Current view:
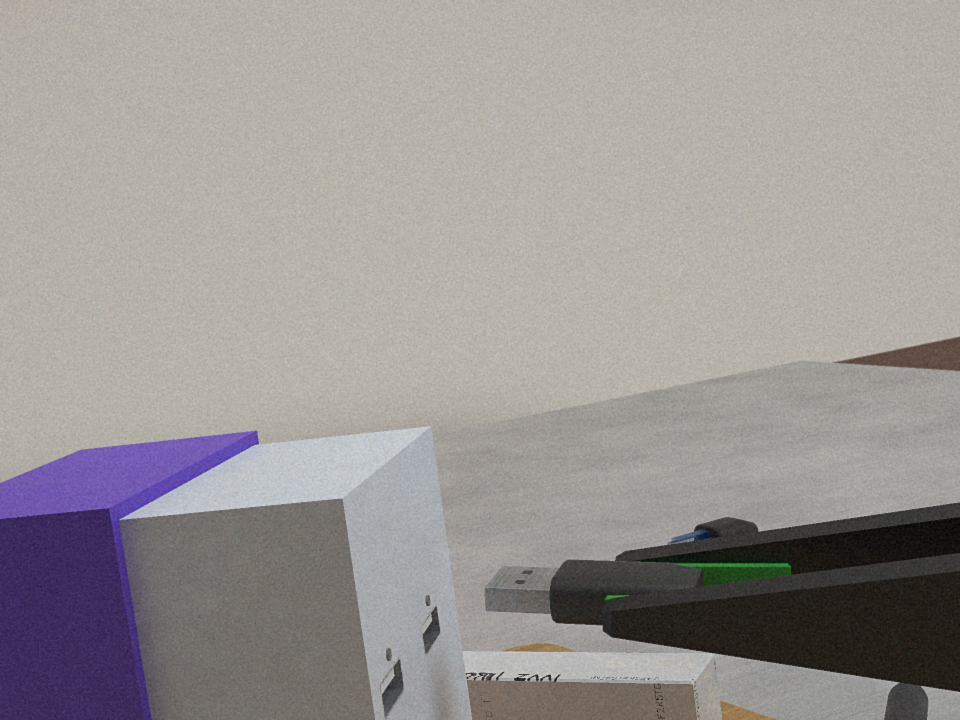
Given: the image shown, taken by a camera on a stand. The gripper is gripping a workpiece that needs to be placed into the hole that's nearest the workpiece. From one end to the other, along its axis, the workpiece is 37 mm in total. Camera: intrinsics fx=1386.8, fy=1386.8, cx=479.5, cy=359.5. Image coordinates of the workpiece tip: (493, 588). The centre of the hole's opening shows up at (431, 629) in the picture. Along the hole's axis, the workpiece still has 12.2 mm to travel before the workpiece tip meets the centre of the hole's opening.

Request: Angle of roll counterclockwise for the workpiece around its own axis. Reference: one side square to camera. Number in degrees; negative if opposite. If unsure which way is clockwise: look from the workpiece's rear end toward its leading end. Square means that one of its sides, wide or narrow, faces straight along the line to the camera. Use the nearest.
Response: 20
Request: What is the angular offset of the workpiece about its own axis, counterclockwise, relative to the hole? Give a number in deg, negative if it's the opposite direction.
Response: 2
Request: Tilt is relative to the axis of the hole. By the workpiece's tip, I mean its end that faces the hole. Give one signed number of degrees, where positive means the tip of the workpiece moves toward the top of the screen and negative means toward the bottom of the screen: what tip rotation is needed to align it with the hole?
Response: -7
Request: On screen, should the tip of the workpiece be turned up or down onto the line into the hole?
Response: down
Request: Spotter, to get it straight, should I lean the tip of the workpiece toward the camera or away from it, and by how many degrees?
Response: Toward the camera, 4°
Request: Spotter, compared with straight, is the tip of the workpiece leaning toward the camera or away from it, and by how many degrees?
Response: Away from the camera, 4°
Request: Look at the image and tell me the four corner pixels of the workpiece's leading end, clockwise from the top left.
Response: (501, 565), (503, 589), (485, 611), (483, 587)
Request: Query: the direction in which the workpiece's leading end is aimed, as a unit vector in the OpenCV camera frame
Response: [-0.96, 0.01, 0.29]
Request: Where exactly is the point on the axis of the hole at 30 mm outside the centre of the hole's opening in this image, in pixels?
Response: (595, 617)
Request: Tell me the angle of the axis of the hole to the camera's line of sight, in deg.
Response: 76
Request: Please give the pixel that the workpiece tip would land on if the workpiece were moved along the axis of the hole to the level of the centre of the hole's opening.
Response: (427, 593)
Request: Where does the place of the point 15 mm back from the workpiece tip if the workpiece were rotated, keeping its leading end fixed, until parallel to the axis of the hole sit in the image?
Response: (576, 581)
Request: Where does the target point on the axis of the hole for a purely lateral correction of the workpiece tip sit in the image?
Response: (497, 624)
